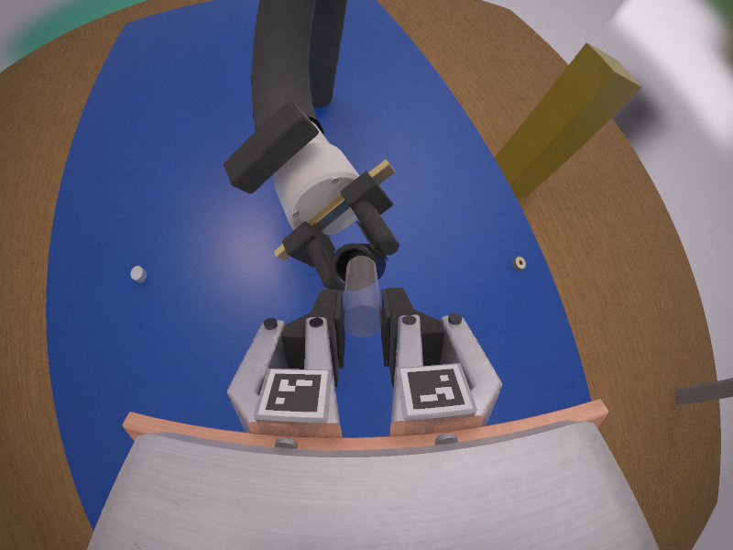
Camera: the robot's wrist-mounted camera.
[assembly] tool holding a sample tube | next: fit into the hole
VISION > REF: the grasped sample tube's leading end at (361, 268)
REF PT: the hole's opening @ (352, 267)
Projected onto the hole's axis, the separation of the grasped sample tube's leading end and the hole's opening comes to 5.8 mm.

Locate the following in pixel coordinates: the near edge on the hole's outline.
(369, 262)

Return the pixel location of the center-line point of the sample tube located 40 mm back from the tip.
(362, 311)

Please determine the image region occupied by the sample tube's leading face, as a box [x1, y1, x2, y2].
[348, 256, 374, 280]

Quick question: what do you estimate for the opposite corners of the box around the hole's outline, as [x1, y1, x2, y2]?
[336, 249, 369, 284]

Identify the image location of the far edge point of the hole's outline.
(336, 271)

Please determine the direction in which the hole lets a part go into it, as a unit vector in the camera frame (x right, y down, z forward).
[0.24, -0.07, 0.97]

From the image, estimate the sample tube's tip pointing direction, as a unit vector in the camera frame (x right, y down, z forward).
[-0.02, -0.44, 0.90]

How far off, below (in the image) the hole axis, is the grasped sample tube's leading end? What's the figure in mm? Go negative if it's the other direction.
1.8

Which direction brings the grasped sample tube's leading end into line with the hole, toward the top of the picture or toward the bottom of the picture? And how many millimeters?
up, 1.8 mm

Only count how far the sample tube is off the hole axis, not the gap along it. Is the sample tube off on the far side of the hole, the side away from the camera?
No

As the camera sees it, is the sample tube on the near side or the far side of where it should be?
the near side

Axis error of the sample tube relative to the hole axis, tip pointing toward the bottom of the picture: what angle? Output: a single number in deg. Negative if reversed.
-25

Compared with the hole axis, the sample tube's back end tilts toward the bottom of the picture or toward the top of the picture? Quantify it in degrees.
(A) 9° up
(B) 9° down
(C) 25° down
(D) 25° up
C

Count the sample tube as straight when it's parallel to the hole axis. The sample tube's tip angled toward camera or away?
away
